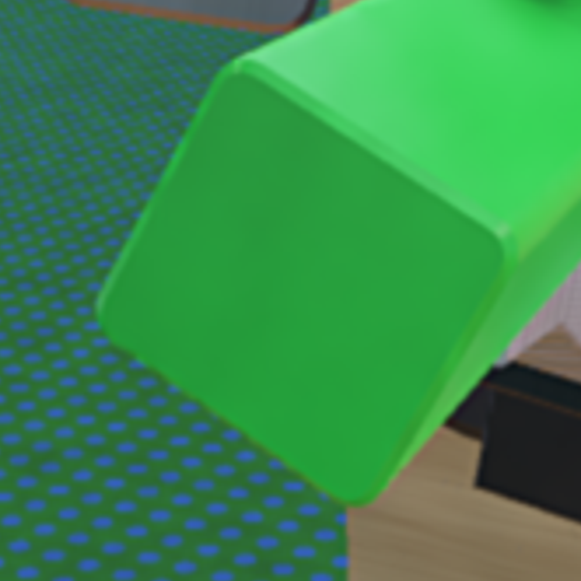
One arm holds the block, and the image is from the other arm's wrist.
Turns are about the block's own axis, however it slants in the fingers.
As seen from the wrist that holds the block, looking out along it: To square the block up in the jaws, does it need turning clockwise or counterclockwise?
Clockwise
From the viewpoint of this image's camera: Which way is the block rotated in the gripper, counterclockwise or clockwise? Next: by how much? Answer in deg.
18.6° clockwise
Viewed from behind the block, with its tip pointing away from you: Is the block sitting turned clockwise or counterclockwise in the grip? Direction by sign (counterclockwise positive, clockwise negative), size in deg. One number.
+18.6
